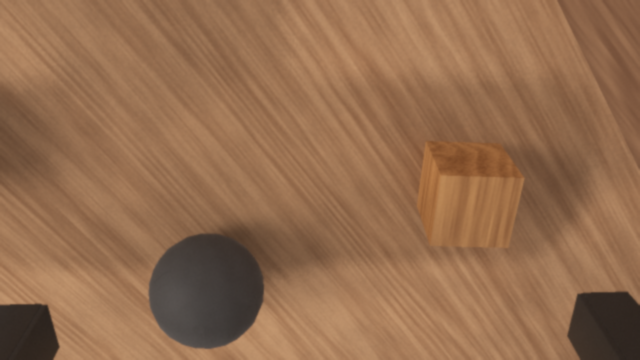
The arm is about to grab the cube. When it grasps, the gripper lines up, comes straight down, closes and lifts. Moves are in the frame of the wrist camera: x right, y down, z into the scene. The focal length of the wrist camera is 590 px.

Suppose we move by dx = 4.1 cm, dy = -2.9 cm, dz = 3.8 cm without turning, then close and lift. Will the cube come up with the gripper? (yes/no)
yes

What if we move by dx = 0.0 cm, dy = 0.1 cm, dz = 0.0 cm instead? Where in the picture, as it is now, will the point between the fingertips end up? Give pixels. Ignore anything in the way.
(314, 327)

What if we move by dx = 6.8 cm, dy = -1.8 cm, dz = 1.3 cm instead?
(619, 226)
